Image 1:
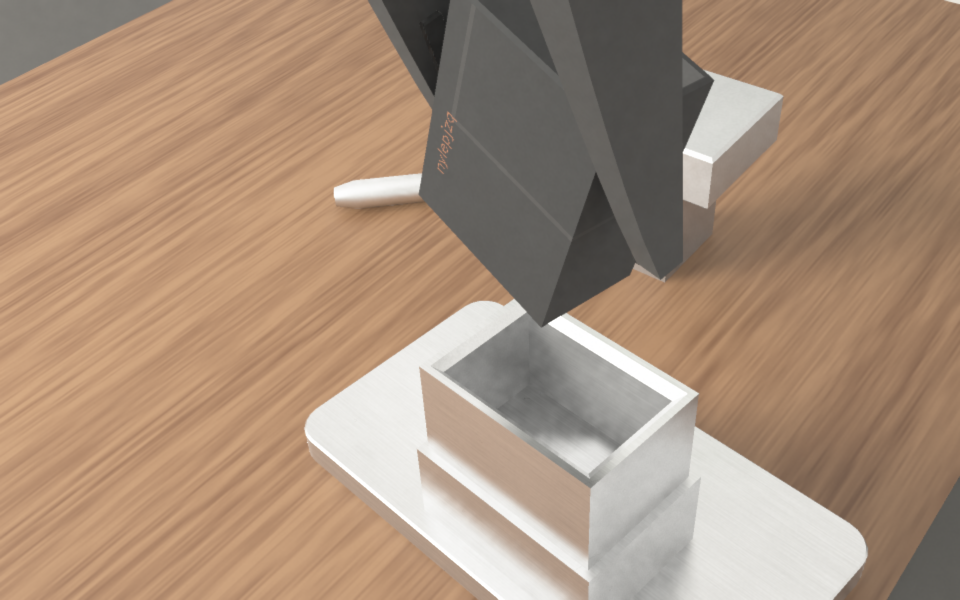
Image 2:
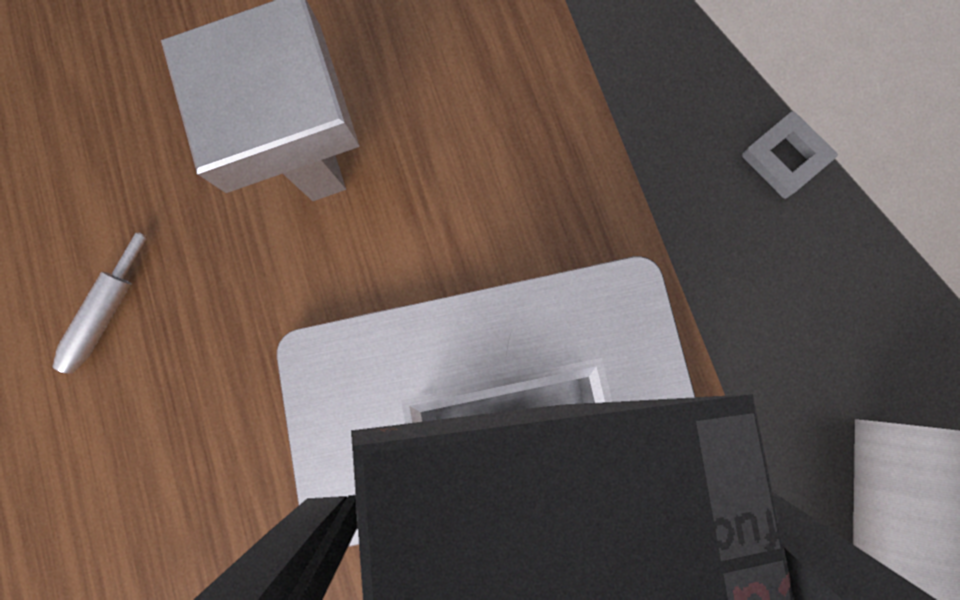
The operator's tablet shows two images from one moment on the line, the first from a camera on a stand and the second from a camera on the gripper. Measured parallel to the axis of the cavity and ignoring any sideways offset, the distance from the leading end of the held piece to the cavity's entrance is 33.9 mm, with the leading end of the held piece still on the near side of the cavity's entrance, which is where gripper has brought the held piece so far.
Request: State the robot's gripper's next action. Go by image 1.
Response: Tilt the held piece's back end 12 deg left and 12 deg away from the camera, pivoting on its leading end. Turn it 5 deg counterclockwise, as seen from its back end. Shift the held piece 6.4 mm right and 6.3 mm toward the camera. Then push it straight in.
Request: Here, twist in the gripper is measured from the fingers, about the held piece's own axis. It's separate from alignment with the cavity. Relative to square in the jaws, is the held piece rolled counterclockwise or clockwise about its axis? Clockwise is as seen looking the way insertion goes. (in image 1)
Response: counterclockwise
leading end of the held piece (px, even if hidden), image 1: (522, 236)
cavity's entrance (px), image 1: (555, 379)
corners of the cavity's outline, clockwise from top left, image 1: (443, 365), (528, 304), (673, 394), (588, 467)
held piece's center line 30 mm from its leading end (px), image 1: (554, 128)
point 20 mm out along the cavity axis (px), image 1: (555, 310)
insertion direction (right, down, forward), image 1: [0.05, 0.75, 0.66]
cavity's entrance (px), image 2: (516, 451)
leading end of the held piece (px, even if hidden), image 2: (467, 484)
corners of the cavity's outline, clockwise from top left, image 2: (418, 412), (590, 376), (617, 491), (440, 528)
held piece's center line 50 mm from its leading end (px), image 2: (583, 551)
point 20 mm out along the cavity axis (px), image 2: (517, 463)
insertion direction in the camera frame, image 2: [0.05, 0.15, 0.99]
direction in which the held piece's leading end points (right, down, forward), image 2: [-0.23, 0.20, 0.95]
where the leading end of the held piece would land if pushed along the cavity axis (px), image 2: (478, 458)
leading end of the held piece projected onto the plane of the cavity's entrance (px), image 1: (525, 359)
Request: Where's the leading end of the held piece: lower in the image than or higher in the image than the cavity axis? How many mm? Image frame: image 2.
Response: lower, 1.7 mm
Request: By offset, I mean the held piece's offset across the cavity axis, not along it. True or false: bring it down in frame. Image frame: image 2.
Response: False
